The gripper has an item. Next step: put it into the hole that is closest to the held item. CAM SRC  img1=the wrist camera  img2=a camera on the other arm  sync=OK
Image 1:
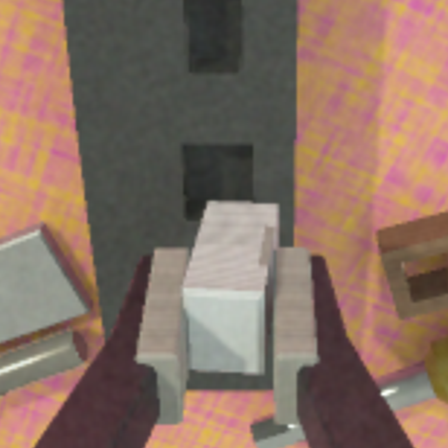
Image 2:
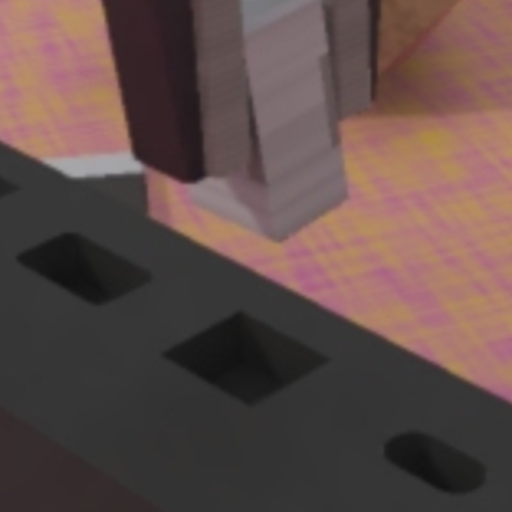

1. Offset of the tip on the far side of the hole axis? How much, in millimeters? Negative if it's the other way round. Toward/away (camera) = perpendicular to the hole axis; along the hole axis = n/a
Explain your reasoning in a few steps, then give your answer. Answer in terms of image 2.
Image 2: tip at (270, 207), hole at (245, 357)
Image 1: tip at (244, 238), hole at (218, 183)
Let g be the gap along the axis, d the offset away from image 2's camera, and s the offset to the right in image 2
s ≈ 4.0 mm
In image 2 it looks 16.6 mm out along the axis: 0.83 g + 0.56 d - 0.01 s = 16.6
In image 1 it looks 8.7 mm out along the axis: 0.49 g - 0.72 d + 0.5 s = 8.7
Solving: g = 18.0 mm, d = 3.0 mm
Answer: 3.0
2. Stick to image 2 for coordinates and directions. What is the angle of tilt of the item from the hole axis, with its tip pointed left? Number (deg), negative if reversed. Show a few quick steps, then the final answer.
Tip at (270, 207)
10 mm back along its center line: (257, 129)
If it were straight, that would be at (266, 127)
The difference has a component of 8.6 px left
At about 9.18 px/mm, that's 8.6 / 9.18 = 0.9 mm
Its rear end leans asin(0.9 / 10) = 5° that way, so its tip points right
Answer: -5
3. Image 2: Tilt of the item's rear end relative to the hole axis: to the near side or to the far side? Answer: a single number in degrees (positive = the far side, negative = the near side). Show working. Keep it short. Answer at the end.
If it were straight, the item would be seen about 61° from end-on
It's seen about 59° from end-on
Its rear end leans 61 - 59 = 2° to the near side, so its tip points to the far side
Answer: -2
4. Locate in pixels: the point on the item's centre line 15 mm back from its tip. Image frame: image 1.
(233, 290)
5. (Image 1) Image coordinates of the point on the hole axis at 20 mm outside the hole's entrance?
(213, 243)
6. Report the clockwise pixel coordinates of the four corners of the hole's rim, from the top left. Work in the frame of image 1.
(181, 144), (253, 143), (254, 220), (185, 220)
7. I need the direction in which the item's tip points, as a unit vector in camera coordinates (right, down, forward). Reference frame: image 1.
[0.09, -0.57, 0.82]
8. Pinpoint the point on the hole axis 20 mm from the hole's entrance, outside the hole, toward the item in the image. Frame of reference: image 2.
(234, 207)
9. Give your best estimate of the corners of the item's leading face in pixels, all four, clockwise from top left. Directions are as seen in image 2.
(202, 209), (263, 172), (340, 205), (278, 244)
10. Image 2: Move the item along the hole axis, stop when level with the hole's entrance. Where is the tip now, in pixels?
(279, 340)
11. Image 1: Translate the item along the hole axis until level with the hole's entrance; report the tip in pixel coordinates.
(245, 184)
